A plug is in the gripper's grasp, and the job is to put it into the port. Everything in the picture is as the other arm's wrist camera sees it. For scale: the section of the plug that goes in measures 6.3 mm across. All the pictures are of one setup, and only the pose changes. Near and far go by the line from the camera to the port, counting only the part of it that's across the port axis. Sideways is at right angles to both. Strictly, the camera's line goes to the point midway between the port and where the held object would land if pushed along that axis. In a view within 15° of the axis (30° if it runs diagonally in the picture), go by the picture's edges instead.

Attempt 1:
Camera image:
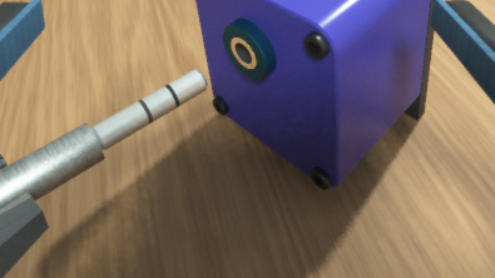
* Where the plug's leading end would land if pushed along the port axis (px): [240, 51]
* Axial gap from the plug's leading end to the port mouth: 13.7 mm

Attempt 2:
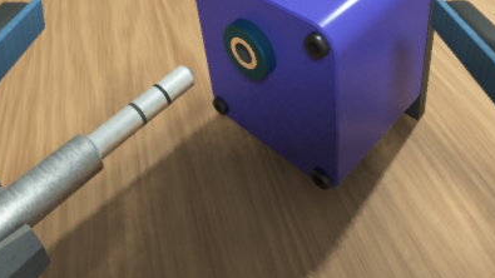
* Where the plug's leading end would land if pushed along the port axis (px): [235, 41]
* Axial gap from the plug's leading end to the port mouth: 16.9 mm

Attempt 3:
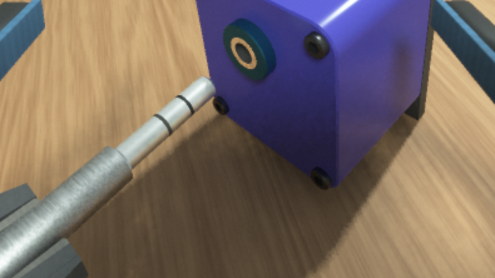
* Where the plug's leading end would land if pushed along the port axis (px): [243, 59]
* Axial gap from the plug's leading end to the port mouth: 12.7 mm

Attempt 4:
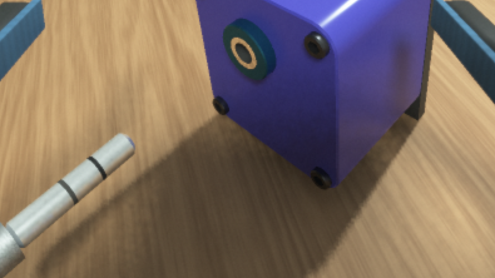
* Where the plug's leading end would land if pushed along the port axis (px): [240, 60]
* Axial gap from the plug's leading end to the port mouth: 37.1 mm

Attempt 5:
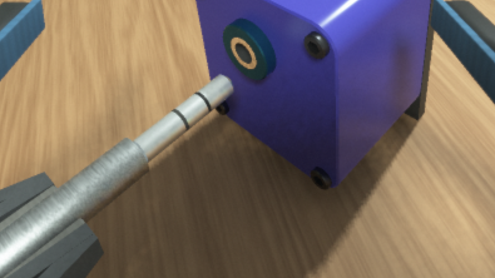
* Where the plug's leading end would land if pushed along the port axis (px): [249, 66]
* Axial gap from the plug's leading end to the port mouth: 8.1 mm

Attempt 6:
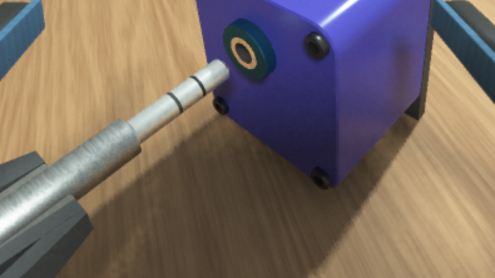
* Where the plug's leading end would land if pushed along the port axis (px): [243, 53]
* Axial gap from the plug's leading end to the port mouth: 7.4 mm

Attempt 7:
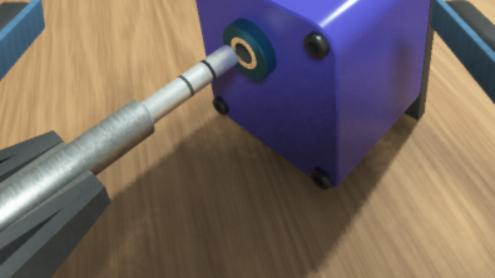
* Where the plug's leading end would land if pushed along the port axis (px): [237, 49]
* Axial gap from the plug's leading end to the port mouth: 1.8 mm

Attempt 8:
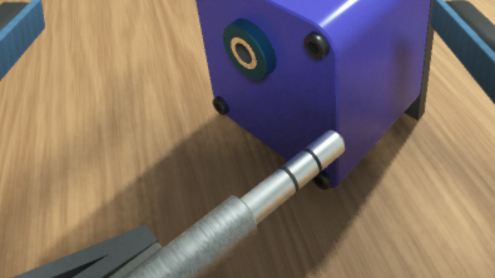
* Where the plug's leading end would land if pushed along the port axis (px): [338, 138]
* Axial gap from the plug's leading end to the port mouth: 0.4 mm
